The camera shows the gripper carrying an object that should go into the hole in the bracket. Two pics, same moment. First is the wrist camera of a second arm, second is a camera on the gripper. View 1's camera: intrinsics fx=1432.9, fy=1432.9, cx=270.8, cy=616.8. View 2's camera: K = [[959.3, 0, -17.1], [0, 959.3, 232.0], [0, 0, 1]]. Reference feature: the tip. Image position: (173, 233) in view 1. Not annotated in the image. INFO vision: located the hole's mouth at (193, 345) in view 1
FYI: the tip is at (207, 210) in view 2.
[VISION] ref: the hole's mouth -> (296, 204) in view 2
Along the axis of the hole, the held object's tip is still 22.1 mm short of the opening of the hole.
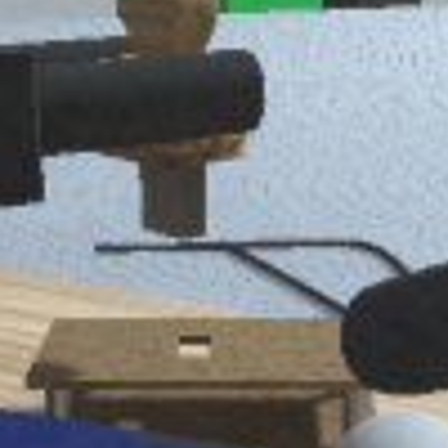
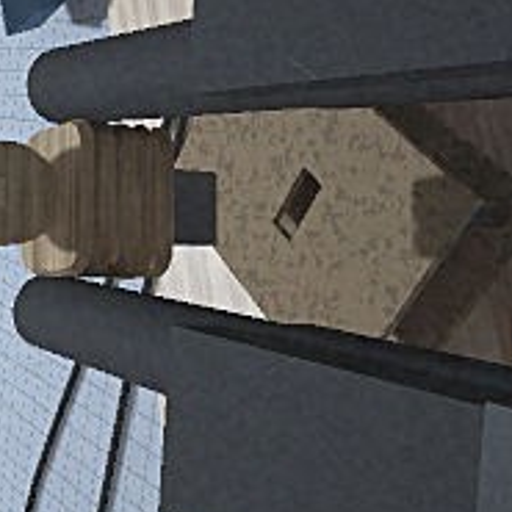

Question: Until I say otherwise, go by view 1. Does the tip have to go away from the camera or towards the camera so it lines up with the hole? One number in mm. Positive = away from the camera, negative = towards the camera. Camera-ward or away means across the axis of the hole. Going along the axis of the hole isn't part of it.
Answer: -0.6
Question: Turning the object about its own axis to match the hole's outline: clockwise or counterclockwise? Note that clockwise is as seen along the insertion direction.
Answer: Clockwise
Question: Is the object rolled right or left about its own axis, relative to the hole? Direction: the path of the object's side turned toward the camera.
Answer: Right
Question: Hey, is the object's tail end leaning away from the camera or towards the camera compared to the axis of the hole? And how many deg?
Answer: 0°
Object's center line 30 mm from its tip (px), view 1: (170, 67)
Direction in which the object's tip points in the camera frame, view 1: [-0.01, 0.89, 0.45]
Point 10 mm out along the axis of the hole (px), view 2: (253, 201)
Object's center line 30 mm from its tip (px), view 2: (55, 199)
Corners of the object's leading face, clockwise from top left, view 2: (197, 177), (217, 174), (216, 244), (197, 245)
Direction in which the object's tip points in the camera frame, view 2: [0.92, 0.05, 0.40]
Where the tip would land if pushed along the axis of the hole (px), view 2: (305, 217)
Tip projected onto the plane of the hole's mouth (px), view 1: (176, 345)
